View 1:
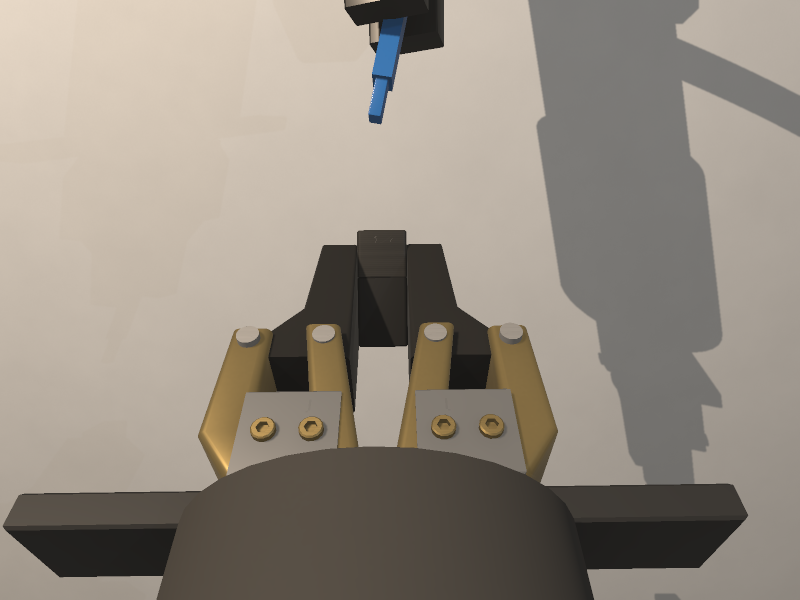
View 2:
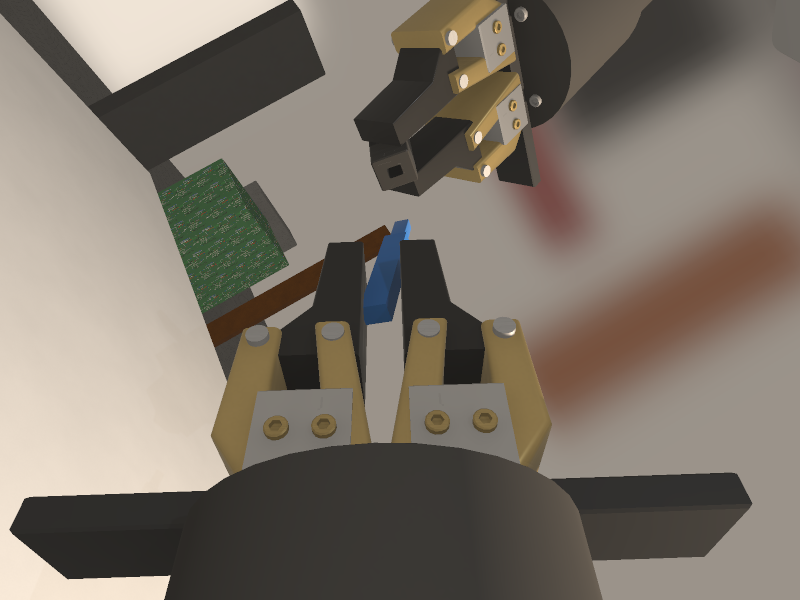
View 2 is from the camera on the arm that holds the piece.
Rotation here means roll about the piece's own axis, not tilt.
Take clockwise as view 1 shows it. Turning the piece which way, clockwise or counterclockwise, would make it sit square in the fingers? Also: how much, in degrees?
counterclockwise, 15.1 degrees
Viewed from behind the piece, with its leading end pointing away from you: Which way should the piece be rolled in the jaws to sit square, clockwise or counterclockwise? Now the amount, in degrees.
clockwise, 15.1 degrees
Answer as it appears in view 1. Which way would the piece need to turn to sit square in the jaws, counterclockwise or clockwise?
counterclockwise
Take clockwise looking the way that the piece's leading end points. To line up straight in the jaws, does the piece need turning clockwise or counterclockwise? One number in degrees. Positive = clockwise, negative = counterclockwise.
+15.1
